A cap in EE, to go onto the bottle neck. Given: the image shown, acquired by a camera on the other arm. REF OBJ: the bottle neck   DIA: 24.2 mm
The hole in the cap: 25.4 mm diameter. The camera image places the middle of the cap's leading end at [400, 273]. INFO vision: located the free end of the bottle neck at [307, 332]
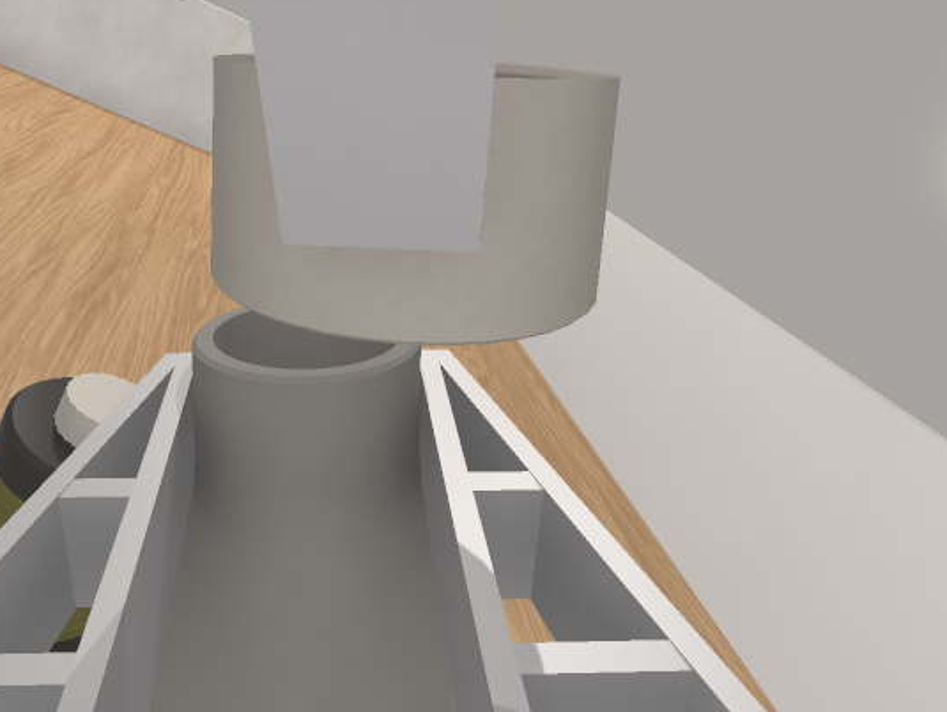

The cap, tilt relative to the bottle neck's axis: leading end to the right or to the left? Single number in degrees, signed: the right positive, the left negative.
-3
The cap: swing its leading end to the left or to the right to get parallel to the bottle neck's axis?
Right
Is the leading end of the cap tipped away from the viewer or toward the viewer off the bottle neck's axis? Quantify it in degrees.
Away, 1°
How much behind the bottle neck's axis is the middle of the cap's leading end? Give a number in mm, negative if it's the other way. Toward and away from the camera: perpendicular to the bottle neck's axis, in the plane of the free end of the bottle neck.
-22
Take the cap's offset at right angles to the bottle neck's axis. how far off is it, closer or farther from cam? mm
closer, 22 mm
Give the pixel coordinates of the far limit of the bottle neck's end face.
[311, 298]
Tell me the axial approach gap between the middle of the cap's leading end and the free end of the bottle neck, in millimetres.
13 mm
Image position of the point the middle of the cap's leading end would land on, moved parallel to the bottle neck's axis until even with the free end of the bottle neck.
[399, 428]
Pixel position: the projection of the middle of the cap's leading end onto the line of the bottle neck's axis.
[305, 215]
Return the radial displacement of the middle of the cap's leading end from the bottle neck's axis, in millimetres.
23 mm
